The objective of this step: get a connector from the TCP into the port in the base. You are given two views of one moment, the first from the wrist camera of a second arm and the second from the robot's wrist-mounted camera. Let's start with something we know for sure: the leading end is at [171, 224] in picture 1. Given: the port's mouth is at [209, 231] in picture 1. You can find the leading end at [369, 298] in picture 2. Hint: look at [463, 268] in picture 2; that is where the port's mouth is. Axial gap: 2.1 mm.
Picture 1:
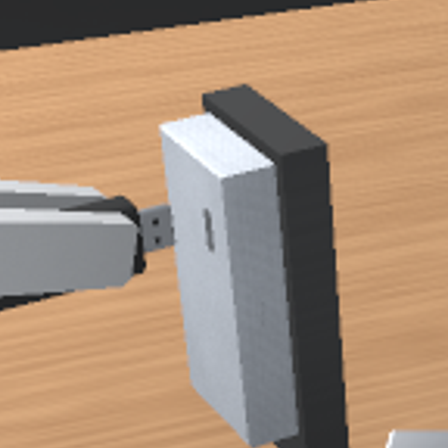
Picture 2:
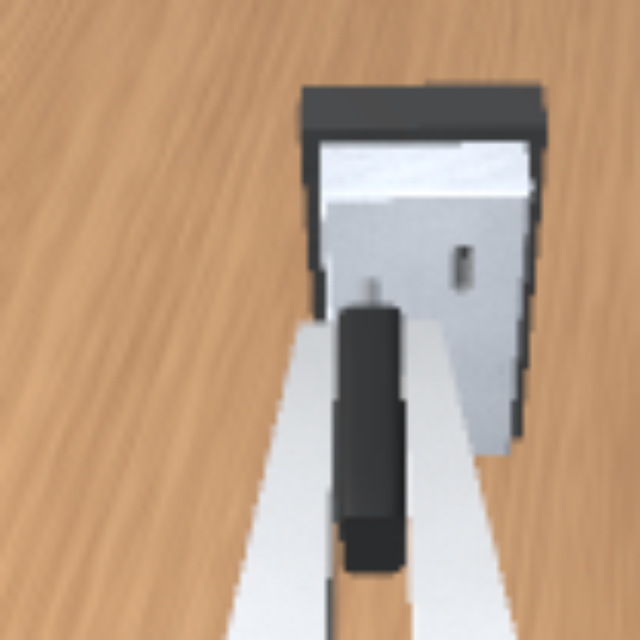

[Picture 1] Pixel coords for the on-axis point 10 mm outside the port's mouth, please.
[155, 245]
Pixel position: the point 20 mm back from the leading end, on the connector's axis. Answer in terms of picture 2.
[371, 413]
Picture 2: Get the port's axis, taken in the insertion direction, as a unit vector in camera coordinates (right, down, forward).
[-0.02, -0.75, 0.66]
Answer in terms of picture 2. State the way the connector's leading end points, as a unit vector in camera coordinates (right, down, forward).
[-0.02, -0.75, 0.66]
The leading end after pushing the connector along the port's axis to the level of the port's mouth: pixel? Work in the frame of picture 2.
[369, 287]
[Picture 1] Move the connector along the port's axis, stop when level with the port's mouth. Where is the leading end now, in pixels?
[181, 221]
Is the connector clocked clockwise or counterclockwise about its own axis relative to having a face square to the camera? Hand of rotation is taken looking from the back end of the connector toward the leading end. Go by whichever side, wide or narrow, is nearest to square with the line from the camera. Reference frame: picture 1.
clockwise
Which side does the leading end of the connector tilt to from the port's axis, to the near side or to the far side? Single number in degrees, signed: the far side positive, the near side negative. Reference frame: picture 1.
0.0
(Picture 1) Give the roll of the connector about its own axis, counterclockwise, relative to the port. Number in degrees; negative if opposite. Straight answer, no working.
0.0
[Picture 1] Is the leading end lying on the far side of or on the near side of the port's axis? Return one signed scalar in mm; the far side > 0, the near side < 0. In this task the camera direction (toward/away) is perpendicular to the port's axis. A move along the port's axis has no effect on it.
+12.6
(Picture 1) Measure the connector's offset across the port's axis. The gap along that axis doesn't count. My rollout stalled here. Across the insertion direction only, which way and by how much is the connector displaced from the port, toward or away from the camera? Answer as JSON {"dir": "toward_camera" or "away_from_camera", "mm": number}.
{"dir": "away_from_camera", "mm": 12.6}
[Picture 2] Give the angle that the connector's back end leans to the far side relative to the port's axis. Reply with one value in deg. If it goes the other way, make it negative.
0.0
